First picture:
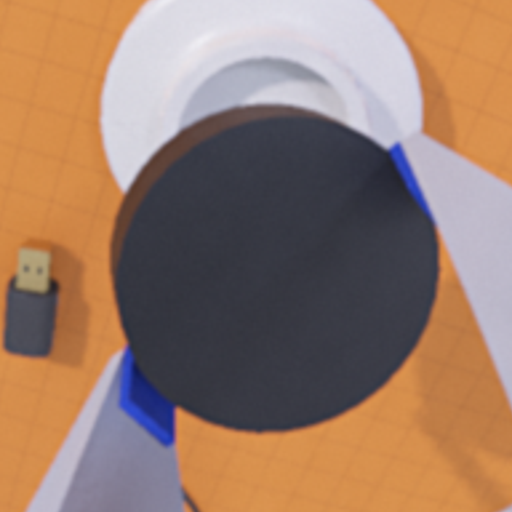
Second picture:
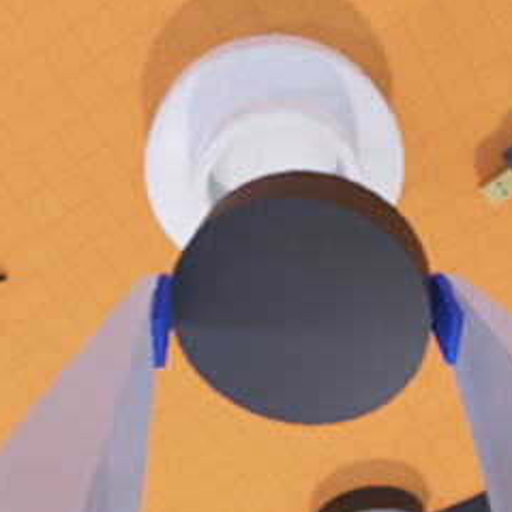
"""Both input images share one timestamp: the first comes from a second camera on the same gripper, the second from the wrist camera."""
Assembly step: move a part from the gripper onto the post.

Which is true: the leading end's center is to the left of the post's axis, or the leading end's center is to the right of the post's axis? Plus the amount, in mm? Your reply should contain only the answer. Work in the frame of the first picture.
2.9 mm left
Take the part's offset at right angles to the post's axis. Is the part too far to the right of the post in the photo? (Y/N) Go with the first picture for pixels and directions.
N
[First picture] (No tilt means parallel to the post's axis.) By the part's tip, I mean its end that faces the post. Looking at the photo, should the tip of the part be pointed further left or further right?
It should be pointed further right.
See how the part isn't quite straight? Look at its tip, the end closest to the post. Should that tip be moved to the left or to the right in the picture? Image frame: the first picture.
Right
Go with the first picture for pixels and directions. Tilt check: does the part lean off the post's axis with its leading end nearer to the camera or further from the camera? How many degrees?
7° further
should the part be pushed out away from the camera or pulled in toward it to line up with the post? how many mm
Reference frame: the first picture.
pulled in toward the camera, 2.4 mm
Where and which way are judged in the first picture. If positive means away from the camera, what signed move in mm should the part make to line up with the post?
-2.4 mm
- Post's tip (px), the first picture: [265, 143]
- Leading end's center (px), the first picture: [263, 255]
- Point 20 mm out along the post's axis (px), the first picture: [270, 175]
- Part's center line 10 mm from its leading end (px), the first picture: [277, 274]
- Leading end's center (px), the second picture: [307, 285]
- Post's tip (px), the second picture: [277, 192]
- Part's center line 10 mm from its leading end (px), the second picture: [300, 309]
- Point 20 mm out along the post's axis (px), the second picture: [282, 224]
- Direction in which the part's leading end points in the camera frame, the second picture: [0.24, -0.51, 0.83]
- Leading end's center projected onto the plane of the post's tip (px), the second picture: [291, 191]
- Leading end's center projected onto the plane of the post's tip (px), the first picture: [253, 154]
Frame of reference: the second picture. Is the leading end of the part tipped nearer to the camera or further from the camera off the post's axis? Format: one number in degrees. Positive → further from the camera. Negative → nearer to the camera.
3
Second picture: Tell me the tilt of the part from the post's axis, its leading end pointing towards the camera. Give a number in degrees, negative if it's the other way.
-3
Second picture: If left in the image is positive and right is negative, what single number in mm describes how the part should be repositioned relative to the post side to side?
+3.7 mm
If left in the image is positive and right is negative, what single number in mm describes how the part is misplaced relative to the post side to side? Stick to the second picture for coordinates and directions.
-3.7 mm
